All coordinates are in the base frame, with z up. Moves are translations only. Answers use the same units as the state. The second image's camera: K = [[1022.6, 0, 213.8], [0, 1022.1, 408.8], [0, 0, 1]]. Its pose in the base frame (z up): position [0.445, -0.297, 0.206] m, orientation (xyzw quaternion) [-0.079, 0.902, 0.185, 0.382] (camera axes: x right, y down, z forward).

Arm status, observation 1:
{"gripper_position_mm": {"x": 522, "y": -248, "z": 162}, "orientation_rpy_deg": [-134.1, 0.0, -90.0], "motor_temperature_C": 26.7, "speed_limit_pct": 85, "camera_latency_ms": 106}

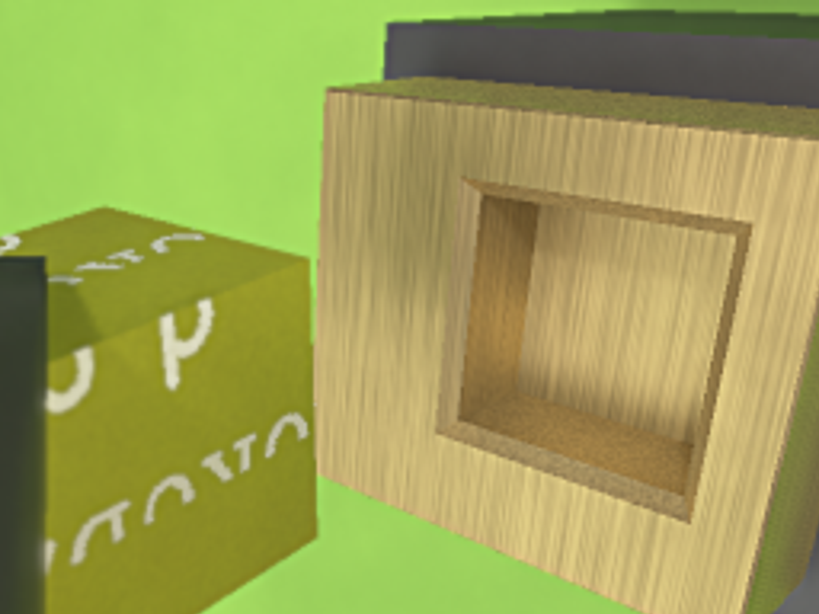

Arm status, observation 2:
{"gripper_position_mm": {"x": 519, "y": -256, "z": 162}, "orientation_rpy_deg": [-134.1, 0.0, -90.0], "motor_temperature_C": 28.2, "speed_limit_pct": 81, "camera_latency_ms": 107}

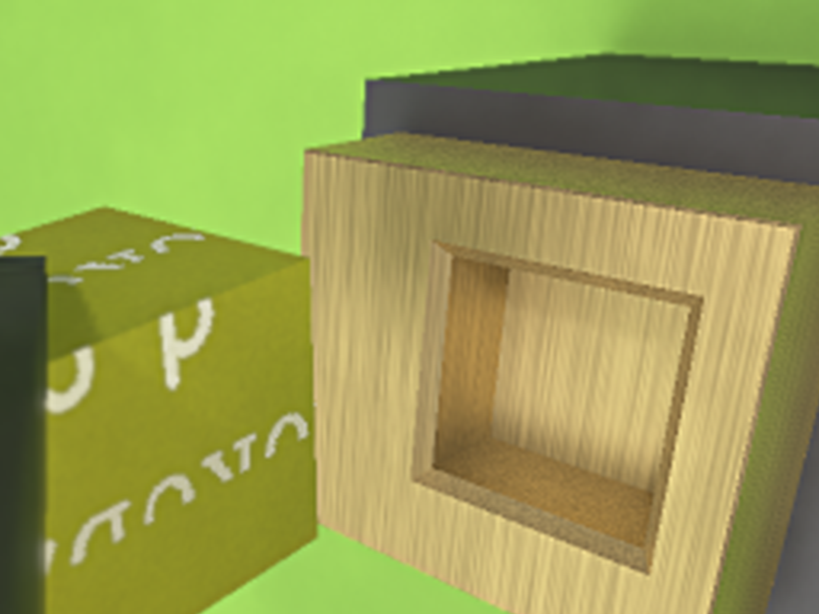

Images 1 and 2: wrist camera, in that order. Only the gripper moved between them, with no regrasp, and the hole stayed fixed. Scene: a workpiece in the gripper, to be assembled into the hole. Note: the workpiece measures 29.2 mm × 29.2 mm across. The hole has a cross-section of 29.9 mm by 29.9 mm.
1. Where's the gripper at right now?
{"x": 519, "y": -256, "z": 162}
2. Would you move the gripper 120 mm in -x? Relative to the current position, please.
{"x": -120, "y": 0, "z": 0}
